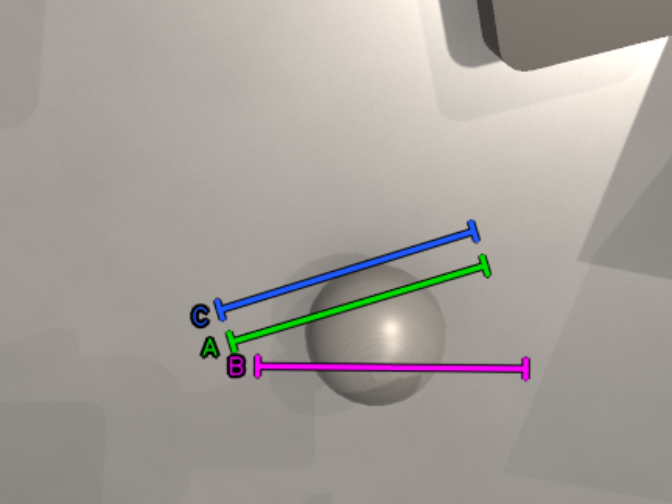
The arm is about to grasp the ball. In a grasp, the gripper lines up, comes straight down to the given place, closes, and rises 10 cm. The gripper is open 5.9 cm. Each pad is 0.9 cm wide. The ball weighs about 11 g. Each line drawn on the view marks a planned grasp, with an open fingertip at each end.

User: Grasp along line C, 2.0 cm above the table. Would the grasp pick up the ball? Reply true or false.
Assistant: false
